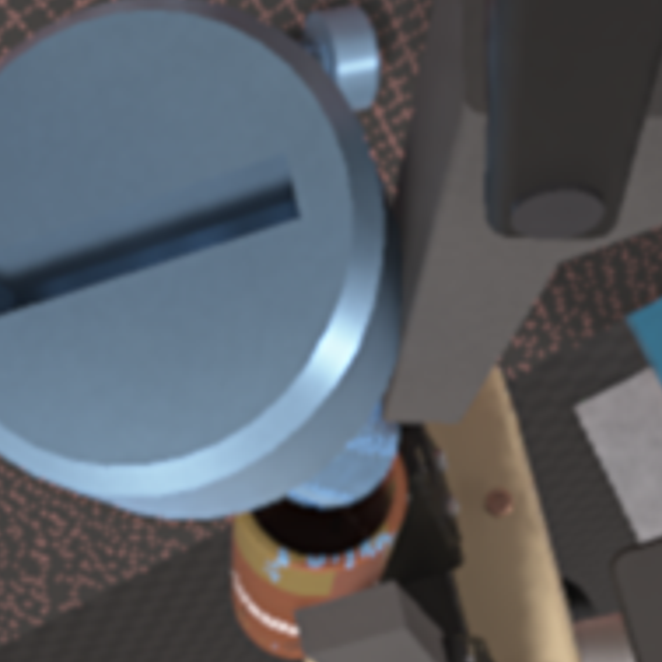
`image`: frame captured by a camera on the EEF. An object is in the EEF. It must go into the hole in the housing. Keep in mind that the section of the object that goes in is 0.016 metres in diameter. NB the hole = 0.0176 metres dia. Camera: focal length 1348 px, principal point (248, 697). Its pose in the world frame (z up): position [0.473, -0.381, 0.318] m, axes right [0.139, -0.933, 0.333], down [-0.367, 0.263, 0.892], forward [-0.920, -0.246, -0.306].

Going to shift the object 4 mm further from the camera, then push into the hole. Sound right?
No. That move goes the wrong way. Tilt the object's back end 11 degrees to the right and 15 degrees further from the camera, pivoting on its tip. Shift the object 4 mm nearer to the camera. Then slide it straight in.
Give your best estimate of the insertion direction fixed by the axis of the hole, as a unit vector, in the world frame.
[-0.97, -0.18, -0.13]
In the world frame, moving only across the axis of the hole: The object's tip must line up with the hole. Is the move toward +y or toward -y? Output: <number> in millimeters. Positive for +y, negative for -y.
2
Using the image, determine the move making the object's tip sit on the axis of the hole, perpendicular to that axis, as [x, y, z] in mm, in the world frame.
[-0.8, 2.0, 3.3]
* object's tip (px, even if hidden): (329, 437)
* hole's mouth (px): (319, 486)
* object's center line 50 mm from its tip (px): (221, 331)
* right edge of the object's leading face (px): (392, 446)
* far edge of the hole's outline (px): (331, 416)
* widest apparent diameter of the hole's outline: 151 px
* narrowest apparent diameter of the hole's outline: 142 px
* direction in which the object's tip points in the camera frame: [0.22, -0.02, 0.97]
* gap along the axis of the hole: 5 mm
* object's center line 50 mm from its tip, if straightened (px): (373, 189)
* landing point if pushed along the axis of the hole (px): (326, 455)
